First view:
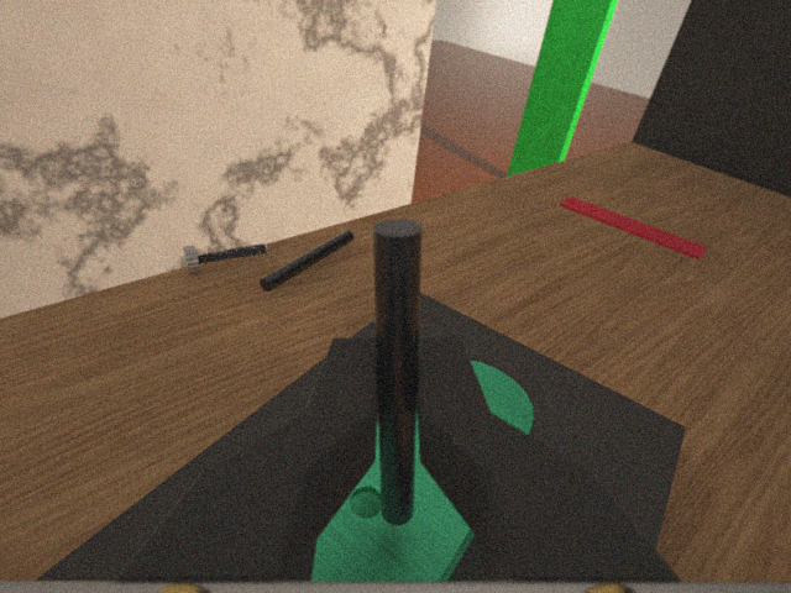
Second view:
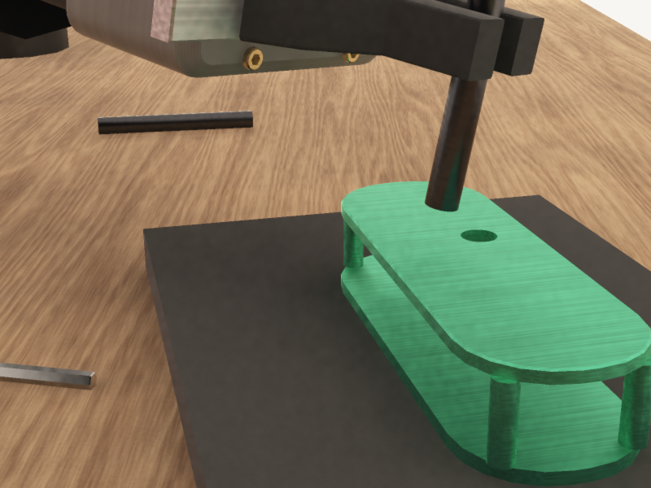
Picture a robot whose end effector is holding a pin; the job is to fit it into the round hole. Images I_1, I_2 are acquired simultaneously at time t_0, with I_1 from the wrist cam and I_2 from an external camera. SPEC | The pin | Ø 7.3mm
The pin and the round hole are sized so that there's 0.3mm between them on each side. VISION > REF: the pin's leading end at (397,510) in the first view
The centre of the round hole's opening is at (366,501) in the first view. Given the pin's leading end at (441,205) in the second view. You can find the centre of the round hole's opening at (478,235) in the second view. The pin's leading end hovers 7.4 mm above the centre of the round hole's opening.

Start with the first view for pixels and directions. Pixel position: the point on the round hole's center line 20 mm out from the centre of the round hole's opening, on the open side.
(371,454)

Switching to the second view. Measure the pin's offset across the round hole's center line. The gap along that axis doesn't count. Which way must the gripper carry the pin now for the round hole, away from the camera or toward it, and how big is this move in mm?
Away from the camera, 2.8 mm.

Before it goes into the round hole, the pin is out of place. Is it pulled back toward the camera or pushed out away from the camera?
Pulled back

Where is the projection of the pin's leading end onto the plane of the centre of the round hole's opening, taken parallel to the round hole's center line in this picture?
(440,238)

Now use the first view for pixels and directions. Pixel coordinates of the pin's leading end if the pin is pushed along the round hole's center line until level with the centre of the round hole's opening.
(394,526)

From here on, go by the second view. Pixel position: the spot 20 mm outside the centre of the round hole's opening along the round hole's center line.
(483,145)

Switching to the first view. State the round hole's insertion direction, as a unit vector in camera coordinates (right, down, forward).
[-0.10, 0.78, 0.62]

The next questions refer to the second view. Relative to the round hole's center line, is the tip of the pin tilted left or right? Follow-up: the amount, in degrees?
Left, 10°

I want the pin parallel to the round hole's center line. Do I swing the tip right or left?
Right

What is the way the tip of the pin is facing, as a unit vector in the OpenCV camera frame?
[-0.17, 0.92, 0.36]

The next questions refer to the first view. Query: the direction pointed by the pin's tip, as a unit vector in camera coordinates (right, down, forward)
[0.00, 0.86, 0.50]

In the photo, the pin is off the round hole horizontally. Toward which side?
The right side

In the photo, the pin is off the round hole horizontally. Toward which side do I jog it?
The left side

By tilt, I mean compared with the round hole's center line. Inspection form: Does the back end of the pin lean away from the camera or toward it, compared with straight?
The back end leans 8° away from the camera.

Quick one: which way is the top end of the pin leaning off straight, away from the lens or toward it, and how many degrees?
Away from the lens, 8°
